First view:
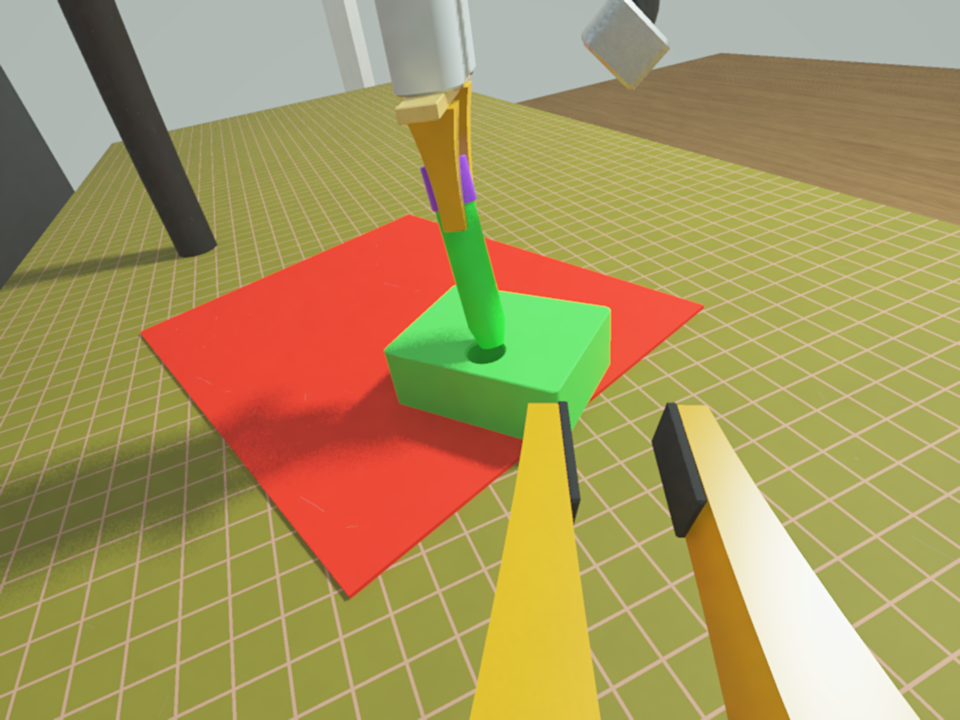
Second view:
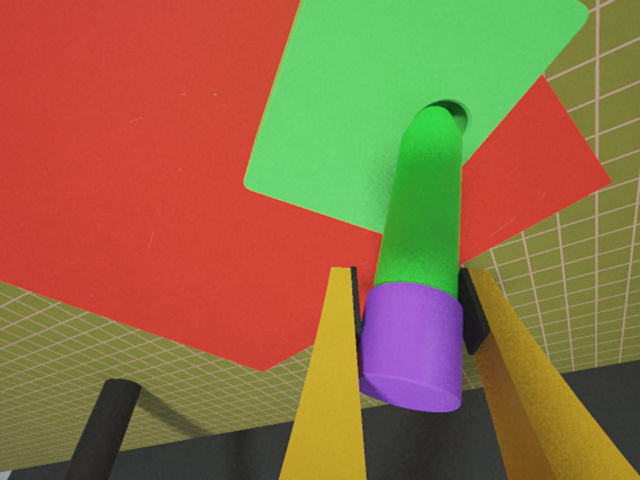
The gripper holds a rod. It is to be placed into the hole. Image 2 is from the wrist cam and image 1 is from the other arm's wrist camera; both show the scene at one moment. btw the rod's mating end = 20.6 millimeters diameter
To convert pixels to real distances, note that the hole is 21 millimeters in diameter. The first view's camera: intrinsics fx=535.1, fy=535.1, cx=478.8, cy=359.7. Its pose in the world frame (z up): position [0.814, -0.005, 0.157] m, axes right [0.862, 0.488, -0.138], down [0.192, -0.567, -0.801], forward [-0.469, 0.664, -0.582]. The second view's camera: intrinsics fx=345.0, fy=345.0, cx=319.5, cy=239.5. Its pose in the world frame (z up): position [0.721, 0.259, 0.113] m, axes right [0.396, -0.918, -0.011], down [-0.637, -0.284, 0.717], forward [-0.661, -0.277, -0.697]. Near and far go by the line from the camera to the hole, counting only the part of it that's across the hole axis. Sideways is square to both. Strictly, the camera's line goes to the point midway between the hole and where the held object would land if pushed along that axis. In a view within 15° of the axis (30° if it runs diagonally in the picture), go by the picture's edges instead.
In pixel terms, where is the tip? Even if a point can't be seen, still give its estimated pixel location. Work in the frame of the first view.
(492, 343)
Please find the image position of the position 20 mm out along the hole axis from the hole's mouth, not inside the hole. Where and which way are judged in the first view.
(480, 320)
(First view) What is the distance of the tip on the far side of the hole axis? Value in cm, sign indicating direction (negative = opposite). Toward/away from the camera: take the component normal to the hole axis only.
0.32
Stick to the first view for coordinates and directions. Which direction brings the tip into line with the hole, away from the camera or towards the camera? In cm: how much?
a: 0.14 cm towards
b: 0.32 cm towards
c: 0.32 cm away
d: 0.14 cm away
b
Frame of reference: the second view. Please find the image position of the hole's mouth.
(439, 129)
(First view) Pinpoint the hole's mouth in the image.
(485, 351)
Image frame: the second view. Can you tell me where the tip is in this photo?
(433, 122)
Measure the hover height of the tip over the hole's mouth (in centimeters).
0.20
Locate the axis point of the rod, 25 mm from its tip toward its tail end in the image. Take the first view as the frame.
(480, 300)
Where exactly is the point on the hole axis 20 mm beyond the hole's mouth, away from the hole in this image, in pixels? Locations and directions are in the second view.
(453, 158)
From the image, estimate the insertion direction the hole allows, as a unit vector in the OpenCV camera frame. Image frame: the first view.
[0.14, 0.80, 0.58]
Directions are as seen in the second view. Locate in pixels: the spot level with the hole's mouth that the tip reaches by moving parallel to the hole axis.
(431, 119)
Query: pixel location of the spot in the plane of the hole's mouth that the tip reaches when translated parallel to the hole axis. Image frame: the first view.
(492, 346)
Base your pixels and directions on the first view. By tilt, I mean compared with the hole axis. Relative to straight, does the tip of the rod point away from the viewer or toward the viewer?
toward
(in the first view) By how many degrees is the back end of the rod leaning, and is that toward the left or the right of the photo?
6°, toward the left.
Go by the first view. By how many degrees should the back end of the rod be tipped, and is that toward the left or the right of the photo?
6°, toward the right.
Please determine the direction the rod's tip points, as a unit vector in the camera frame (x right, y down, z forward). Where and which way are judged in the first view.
[0.26, 0.90, 0.34]
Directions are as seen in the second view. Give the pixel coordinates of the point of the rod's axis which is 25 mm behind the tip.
(427, 168)
